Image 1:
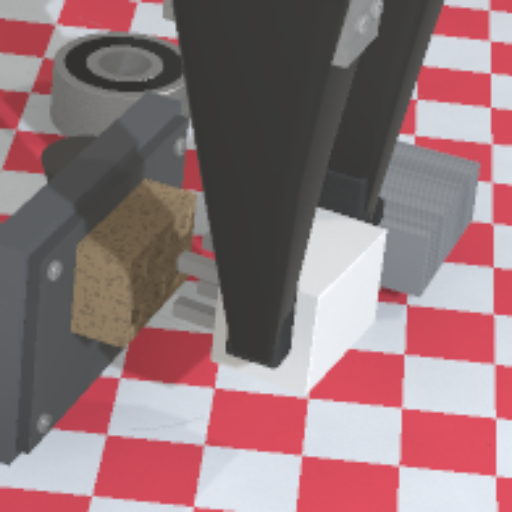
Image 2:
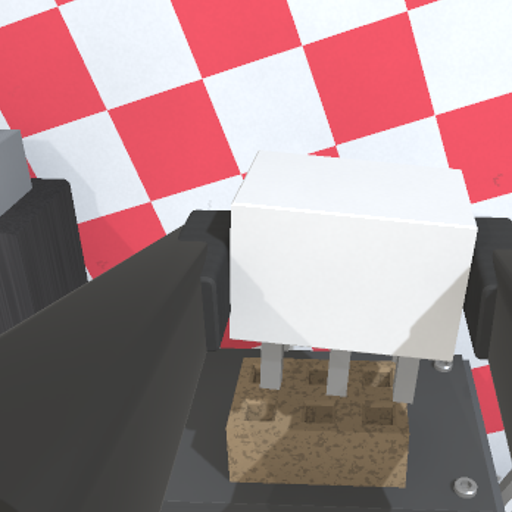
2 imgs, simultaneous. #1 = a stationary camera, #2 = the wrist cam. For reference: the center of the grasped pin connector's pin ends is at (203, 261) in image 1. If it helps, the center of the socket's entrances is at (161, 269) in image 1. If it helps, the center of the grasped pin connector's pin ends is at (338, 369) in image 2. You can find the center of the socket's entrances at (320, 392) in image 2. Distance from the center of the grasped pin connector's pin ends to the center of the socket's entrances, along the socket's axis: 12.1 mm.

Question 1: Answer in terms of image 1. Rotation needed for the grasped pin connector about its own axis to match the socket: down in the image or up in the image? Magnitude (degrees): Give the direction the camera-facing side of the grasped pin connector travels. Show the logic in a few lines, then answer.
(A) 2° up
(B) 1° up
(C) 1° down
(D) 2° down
Across its leading end, its midline runs from (200, 290) to (206, 231)
Matched to the socket, that would run from (200, 289) to (206, 232)
So it's rolled about 2° up in the image
Answer: D
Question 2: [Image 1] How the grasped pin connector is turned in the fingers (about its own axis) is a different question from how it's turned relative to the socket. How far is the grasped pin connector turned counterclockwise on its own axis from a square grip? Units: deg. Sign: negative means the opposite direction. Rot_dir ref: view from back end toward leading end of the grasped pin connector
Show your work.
Across its leading end, its midline runs from (200, 290) to (206, 231)
Square in the fingers, that would run from (200, 289) to (206, 232)
So it's rolled about 2° clockwise
Answer: -2
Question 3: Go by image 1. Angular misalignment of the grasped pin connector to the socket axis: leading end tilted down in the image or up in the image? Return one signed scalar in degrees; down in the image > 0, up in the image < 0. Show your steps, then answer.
Leading end at (203, 261)
30 mm back along its center line: (317, 300)
If it were straight, that would be at (321, 296)
The difference has a component of 4.4 px down in the image
At about 4.43 px/mm, that's 4.4 / 4.43 = 1.0 mm
Its back end leans asin(1.0 / 30) = 2° that way, so its leading end points up in the image
Answer: -2
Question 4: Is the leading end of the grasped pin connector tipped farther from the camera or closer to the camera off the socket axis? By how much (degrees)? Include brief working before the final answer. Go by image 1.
If it were straight, the grasped pin connector would be seen about 71° from end-on
It's seen about 68° from end-on
Its back end leans 71 - 68 = 3° closer to the camera, so its leading end points farther from the camera
Answer: 3° farther
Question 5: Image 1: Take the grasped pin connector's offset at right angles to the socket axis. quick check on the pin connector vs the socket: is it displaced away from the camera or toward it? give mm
toward the camera, 7.8 mm
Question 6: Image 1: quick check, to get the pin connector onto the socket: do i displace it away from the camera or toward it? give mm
away from the camera, 7.8 mm
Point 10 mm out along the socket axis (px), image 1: (199, 281)
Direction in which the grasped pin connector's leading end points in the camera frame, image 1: [-0.91, -0.24, 0.33]
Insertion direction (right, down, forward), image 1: [-0.94, -0.22, 0.27]
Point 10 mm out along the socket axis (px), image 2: (320, 353)
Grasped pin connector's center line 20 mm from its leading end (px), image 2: (347, 277)
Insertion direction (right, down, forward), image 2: [-0.02, 0.89, 0.45]
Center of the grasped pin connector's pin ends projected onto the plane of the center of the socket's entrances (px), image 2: (337, 419)
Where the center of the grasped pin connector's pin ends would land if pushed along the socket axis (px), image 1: (156, 247)
